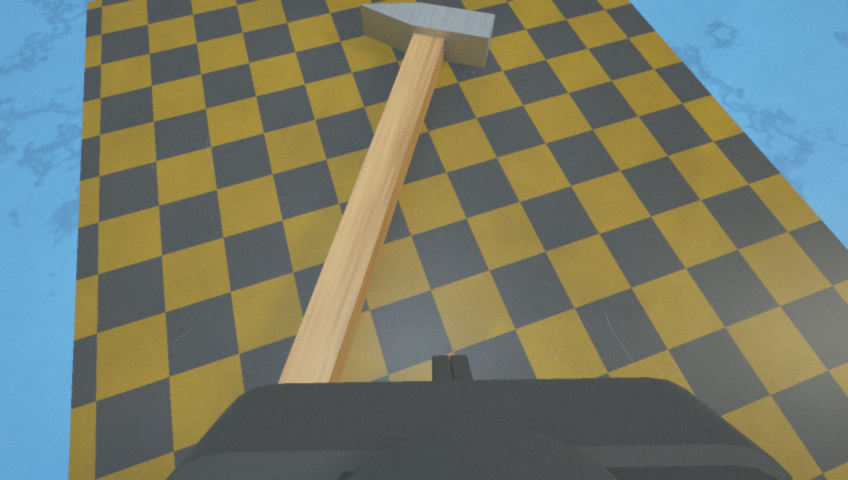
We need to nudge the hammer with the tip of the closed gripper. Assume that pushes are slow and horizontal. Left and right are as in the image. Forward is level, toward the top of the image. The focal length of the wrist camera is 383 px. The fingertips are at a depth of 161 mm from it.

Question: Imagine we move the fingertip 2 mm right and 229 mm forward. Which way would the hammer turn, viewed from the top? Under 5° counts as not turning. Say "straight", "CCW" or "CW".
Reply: CCW

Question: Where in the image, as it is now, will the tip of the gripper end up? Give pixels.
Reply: [443, 15]

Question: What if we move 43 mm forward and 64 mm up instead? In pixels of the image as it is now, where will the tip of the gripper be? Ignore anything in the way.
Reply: [456, 211]

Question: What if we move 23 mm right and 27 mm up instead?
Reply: [519, 367]
